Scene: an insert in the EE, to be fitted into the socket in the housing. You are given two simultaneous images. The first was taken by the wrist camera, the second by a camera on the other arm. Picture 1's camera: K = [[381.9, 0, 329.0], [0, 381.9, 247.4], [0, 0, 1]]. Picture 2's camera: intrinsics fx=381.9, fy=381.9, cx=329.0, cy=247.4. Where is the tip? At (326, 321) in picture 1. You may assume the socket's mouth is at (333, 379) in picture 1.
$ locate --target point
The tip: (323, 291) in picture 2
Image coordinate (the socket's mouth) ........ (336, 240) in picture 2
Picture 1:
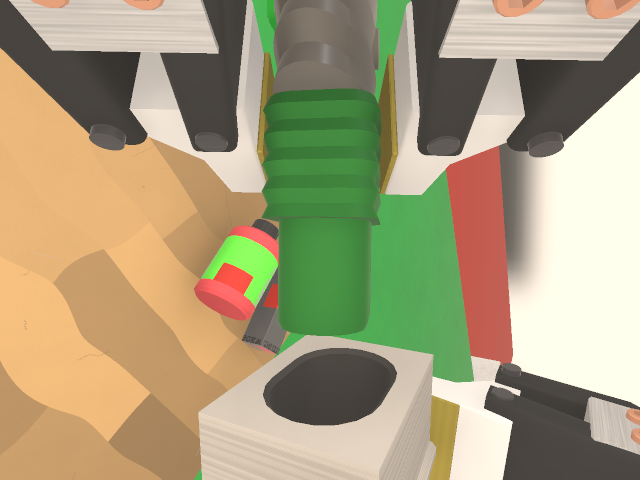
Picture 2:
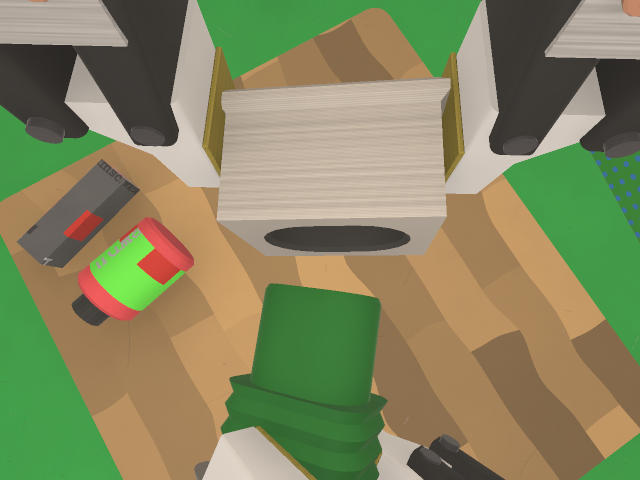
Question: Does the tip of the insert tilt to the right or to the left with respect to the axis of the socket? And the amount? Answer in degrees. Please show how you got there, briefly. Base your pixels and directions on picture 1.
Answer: Tip at (326, 321)
50 mm back along its center line: (329, 70)
If it were straight, that would be at (326, 56)
The difference has a component of 3.7 px to the right
At about 5.26 px/mm, that's 3.7 / 5.26 = 0.7 mm
Its back end leans asin(0.7 / 50) = 1° that way, so its tip points to the left
Answer: Left, 1 degree
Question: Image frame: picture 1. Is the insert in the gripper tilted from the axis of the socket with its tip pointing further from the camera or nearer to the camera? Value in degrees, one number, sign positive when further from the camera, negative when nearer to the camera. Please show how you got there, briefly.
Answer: Tip at (326, 321)
50 mm back along its center line: (329, 70)
If it were straight, that would be at (326, 56)
The difference has a component of 11.8 px further from the camera
At about 1.7 px/mm, that's 11.8 / 1.7 = 6.9 mm
Its back end leans asin(6.9 / 50) = 8° that way, so its tip points nearer to the camera
Answer: -8
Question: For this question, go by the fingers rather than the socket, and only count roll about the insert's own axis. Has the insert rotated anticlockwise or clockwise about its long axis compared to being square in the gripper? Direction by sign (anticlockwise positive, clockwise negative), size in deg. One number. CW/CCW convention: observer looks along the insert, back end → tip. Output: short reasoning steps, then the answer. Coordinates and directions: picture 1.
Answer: Across its tip, its midline runs from (287, 319) to (366, 323)
Square in the fingers, that would run from (285, 320) to (366, 321)
So it's rolled about 9° clockwise
Answer: -9
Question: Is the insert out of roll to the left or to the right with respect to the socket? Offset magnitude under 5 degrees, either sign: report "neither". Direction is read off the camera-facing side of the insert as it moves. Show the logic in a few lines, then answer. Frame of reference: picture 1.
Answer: Across its tip, its midline runs from (287, 319) to (366, 323)
Matched to the socket, that would run from (291, 317) to (364, 325)
So it's rolled about 17° to the right
Answer: Right
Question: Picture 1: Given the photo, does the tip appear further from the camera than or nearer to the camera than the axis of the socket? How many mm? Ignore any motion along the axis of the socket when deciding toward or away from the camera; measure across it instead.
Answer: Further, 4.0 mm
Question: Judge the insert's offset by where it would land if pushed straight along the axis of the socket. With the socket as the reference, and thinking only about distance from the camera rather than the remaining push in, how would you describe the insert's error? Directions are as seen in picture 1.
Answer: Further from the camera than the target
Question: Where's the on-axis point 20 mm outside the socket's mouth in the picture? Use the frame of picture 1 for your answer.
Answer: (333, 278)
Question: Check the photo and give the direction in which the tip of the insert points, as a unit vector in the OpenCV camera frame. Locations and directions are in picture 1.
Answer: [-0.01, 1.00, 0.01]
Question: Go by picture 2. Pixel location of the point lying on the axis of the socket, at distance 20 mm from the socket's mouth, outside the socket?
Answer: (335, 338)
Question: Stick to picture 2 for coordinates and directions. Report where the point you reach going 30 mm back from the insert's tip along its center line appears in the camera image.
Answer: (301, 440)
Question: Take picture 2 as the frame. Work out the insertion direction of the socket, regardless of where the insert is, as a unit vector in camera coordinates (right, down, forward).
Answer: [0.02, -0.98, 0.22]
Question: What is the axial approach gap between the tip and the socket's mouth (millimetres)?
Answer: 10.3 mm
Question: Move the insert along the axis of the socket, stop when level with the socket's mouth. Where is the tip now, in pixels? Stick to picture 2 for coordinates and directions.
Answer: (324, 244)
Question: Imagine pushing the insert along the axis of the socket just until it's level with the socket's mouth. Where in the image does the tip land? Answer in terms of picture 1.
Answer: (326, 369)
